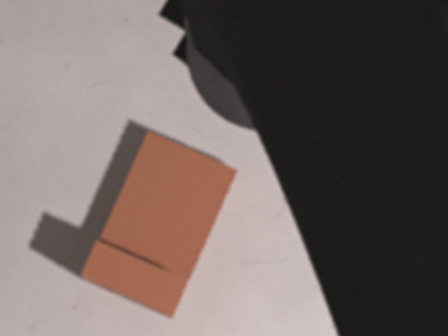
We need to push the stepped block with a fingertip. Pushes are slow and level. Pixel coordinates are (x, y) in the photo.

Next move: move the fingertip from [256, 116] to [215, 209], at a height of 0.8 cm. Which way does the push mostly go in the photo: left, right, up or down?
down

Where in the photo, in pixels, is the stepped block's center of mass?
[153, 239]

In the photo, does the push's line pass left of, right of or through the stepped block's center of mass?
Right of it

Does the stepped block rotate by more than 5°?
Yes
